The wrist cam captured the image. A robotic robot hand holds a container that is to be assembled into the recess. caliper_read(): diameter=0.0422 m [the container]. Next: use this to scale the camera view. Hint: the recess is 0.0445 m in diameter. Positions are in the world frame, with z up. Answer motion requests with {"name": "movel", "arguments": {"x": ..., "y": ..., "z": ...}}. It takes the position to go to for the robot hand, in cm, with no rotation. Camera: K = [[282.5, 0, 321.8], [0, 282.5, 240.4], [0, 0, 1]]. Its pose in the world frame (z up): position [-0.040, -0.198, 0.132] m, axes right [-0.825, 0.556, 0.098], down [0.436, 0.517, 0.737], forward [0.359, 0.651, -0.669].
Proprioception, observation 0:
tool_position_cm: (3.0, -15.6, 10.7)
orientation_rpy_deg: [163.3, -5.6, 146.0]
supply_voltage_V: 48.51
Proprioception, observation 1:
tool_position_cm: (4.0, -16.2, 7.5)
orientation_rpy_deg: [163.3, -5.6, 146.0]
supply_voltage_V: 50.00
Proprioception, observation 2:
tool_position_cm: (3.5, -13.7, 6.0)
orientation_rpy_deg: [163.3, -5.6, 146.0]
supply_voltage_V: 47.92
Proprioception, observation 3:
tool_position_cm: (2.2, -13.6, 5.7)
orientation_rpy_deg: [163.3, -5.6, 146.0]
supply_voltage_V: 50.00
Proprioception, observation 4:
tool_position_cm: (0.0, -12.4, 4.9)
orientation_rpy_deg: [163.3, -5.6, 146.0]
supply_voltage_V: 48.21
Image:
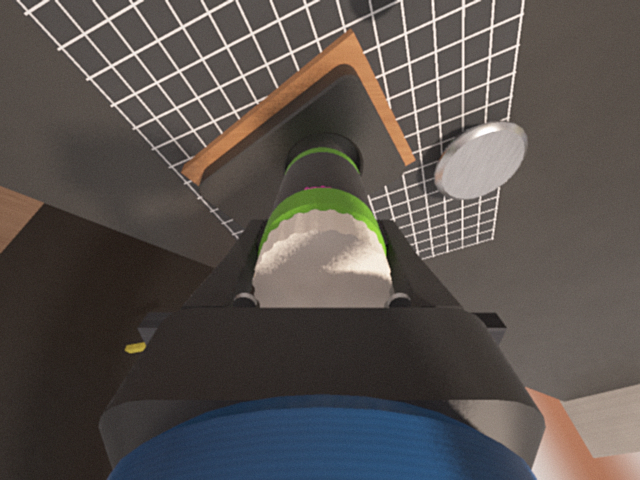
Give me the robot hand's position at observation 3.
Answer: (2.2, -13.6, 5.7)
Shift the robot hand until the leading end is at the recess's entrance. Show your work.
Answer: Now at (0.0, -12.4, 4.9)
Move by (-0.2, 0.1, -1.4)
x: 0.0 - 0.2 = -0.2
y: -12.4 + 0.1 = -12.3
z: 4.9 - 1.4 = 3.5
=> {"name": "movel", "arguments": {"x": -0.2, "y": -12.3, "z": 3.5}}
